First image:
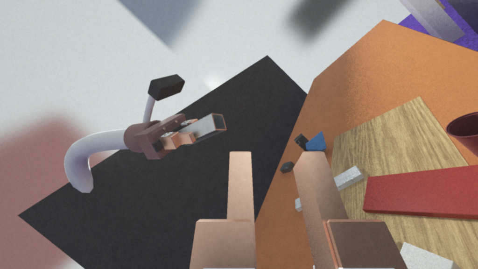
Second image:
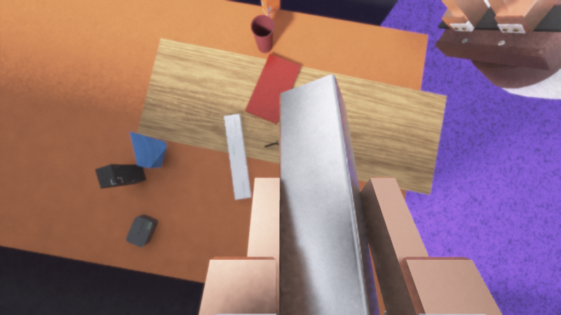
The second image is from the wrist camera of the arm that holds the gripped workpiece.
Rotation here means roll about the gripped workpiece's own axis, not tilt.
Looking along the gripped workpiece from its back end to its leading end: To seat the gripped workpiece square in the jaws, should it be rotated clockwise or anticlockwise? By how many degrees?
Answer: Clockwise, 28°

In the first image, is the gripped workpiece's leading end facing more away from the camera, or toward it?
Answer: Toward

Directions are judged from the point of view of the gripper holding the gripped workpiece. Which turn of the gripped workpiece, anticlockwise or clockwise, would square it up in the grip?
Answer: Clockwise

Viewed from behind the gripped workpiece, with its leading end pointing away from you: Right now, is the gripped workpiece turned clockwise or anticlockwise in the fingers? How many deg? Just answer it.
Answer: Anticlockwise, 28°
